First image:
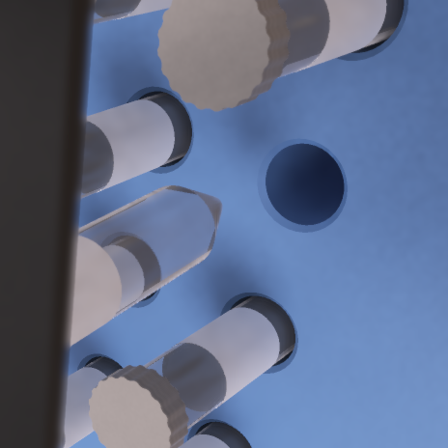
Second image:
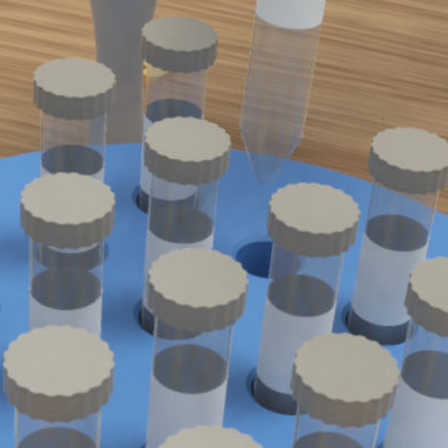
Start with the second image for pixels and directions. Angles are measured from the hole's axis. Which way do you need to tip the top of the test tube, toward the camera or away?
toward
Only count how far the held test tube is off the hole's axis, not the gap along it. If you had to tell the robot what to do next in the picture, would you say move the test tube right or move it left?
I'd say move it right.
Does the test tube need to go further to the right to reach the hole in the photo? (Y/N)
Y
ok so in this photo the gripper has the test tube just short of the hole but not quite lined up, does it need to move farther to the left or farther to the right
farther to the right
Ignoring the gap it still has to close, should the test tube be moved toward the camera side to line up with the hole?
No
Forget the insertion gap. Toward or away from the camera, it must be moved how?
Away from the camera
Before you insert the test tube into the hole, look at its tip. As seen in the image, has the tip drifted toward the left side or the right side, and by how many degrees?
The left side, 1.6 degrees
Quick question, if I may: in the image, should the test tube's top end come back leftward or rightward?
It should come back 1.6° leftward.
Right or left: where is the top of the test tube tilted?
right
